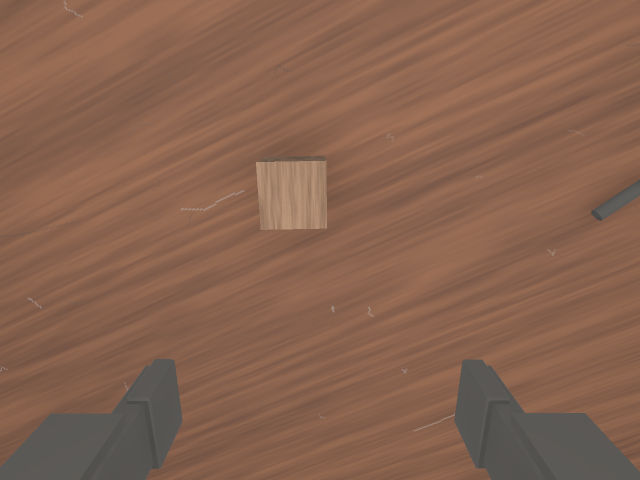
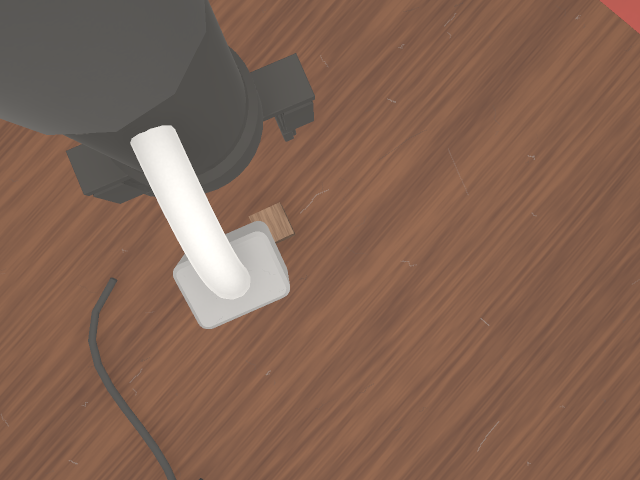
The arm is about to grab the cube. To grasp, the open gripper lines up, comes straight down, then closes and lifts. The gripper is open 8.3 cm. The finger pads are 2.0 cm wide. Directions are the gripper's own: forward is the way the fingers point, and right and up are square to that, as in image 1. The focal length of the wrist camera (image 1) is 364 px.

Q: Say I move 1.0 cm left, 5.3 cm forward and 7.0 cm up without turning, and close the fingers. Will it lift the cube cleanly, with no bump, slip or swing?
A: Yes

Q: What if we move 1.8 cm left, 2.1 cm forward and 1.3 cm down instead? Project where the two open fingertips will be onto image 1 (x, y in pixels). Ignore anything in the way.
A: (156, 380) and (383, 380)

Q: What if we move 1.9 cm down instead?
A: (186, 442) and (450, 441)

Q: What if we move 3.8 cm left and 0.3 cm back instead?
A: (43, 398) and (330, 398)

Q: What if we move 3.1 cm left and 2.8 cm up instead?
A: (55, 305) and (357, 305)

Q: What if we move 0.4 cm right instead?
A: (191, 391) and (469, 391)

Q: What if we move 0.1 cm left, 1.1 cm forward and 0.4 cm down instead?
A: (189, 377) and (442, 377)

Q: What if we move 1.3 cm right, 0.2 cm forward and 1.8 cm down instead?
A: (227, 433) and (488, 433)
